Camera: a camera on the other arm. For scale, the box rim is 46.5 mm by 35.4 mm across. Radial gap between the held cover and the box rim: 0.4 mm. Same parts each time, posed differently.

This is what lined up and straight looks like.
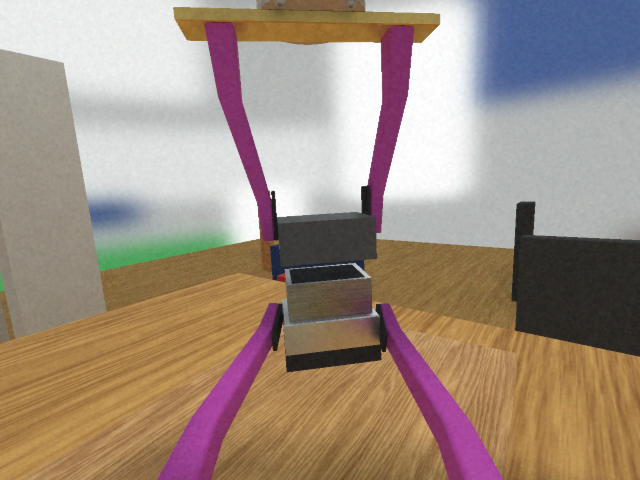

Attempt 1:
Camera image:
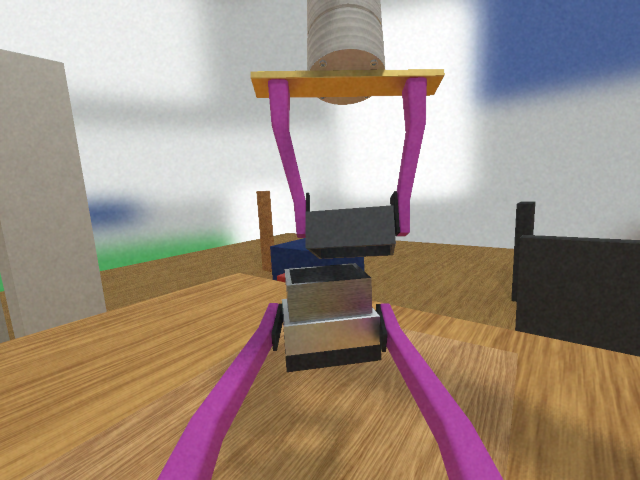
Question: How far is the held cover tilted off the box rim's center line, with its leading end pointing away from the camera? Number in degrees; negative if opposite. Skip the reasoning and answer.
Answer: -22
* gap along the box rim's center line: 9.0 mm

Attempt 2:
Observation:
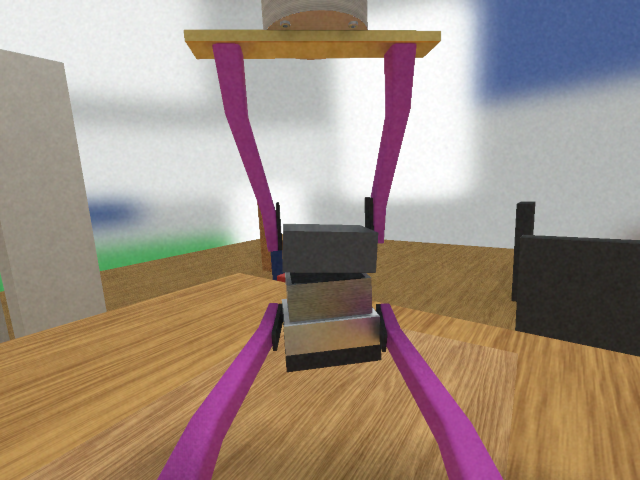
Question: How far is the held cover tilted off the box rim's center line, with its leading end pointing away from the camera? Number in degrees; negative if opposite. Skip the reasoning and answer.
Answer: -1
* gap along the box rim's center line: 4.1 mm

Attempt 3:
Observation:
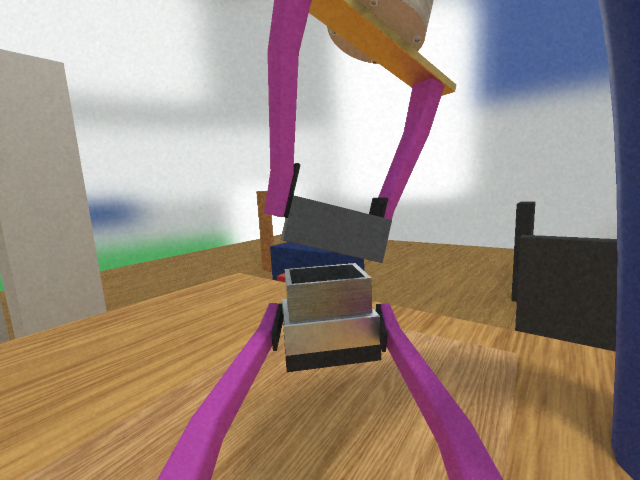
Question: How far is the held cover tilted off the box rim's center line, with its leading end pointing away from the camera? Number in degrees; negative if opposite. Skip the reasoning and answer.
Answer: -11
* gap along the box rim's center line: 15.7 mm

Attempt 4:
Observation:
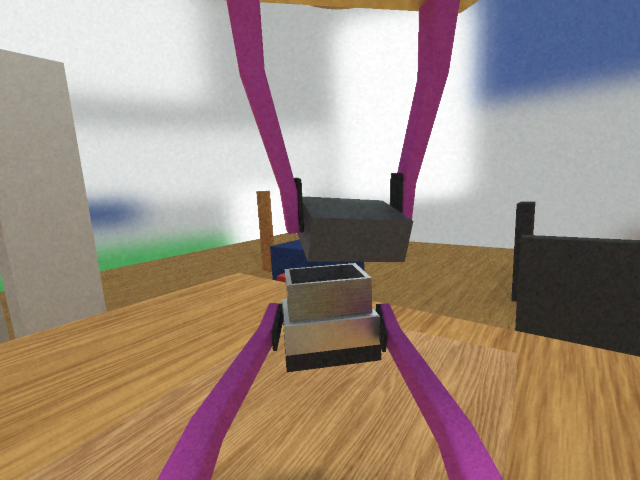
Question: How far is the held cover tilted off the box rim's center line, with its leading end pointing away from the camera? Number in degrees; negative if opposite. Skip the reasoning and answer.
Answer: +11
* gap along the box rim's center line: 17.0 mm
